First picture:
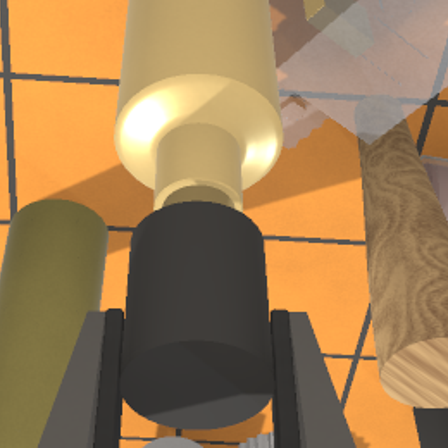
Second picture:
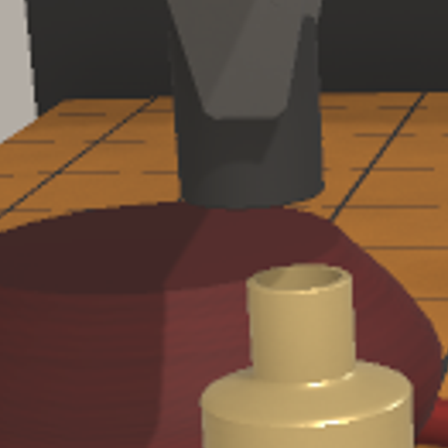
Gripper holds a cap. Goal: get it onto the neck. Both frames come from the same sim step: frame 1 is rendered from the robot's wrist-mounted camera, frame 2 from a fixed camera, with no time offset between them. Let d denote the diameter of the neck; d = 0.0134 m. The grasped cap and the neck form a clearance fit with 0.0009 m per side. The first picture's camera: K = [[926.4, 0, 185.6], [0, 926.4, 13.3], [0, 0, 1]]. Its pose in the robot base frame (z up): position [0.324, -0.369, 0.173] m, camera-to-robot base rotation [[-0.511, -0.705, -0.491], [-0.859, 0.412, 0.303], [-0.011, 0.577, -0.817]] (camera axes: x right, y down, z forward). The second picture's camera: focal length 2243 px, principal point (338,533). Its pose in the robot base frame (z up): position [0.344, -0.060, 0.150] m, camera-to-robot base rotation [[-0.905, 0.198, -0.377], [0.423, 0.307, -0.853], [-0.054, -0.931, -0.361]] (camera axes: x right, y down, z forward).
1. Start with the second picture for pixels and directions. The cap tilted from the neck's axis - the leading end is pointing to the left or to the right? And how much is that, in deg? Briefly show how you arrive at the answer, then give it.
Leading end at (252,193)
10 mm back along its center line: (247,114)
If it were straight, that would be at (246,114)
The difference has a component of 0.6 px to the right
At about 8.03 px/mm, that's 0.6 / 8.03 = 0.1 mm
Its back end leans asin(0.1 / 10) = 1° that way, so its leading end points to the left
So: 1° left
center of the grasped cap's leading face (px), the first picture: (197,245)
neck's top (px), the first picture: (198,211)
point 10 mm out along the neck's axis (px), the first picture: (198,264)
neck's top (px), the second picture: (298,277)
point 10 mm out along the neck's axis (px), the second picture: (294,200)
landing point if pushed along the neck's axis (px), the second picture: (258,279)
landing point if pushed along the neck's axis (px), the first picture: (197,186)

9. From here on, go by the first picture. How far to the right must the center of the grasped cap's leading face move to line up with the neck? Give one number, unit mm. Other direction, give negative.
0.2
